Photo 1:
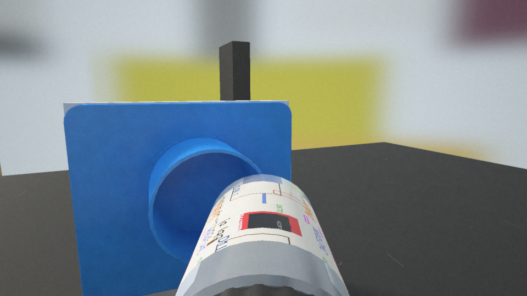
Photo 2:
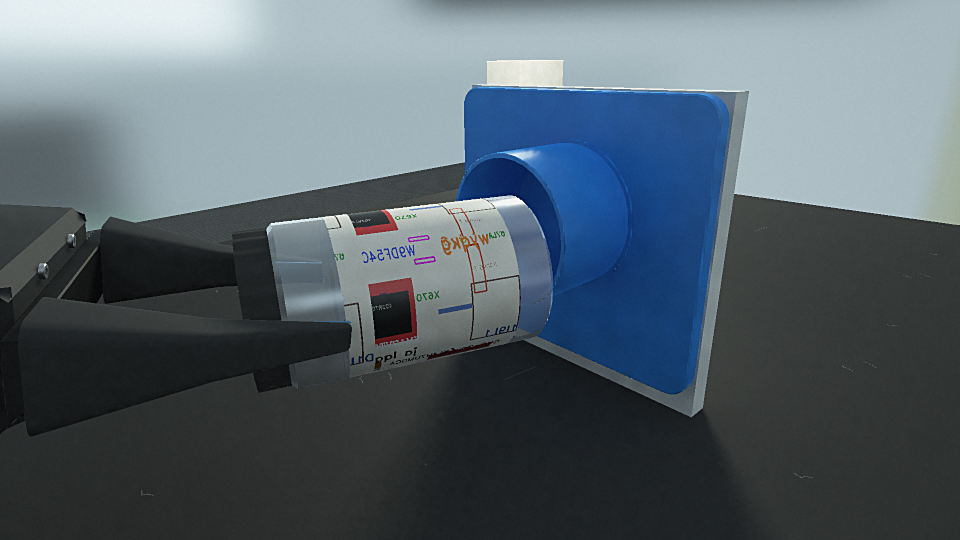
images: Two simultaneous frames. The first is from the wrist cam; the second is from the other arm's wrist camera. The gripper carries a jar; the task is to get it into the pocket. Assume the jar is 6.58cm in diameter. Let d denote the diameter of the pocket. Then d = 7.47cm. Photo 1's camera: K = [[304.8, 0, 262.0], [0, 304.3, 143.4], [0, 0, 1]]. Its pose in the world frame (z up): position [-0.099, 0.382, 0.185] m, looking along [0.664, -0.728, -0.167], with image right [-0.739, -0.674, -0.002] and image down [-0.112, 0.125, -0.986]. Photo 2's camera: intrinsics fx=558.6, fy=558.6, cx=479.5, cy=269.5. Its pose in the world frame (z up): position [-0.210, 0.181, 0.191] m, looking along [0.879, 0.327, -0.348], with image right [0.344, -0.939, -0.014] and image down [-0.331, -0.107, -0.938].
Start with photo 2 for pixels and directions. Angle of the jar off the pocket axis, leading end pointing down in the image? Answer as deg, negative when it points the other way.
+7.9
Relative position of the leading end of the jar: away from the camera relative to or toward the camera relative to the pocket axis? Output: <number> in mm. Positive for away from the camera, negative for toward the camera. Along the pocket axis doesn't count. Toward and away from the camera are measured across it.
-21.9
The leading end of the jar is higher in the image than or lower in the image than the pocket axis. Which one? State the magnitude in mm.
18.3 mm lower
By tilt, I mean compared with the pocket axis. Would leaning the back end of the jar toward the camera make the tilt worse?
No
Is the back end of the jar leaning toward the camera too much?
No
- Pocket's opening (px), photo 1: (213, 208)
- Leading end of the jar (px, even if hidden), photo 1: (262, 223)
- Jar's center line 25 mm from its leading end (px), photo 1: (262, 243)
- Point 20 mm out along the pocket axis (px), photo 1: (220, 220)
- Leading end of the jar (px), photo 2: (520, 266)
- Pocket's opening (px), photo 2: (504, 231)
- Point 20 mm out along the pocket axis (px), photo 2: (474, 240)
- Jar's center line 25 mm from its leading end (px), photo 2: (469, 275)
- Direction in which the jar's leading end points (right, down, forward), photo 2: [0.93, -0.15, 0.35]
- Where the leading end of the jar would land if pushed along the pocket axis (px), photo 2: (544, 258)
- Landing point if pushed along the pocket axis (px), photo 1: (253, 213)
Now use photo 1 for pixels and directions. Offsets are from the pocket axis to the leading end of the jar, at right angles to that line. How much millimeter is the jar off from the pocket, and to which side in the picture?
27.6 mm to the right
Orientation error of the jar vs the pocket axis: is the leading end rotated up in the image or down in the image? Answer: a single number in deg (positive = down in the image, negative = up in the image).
-0.5
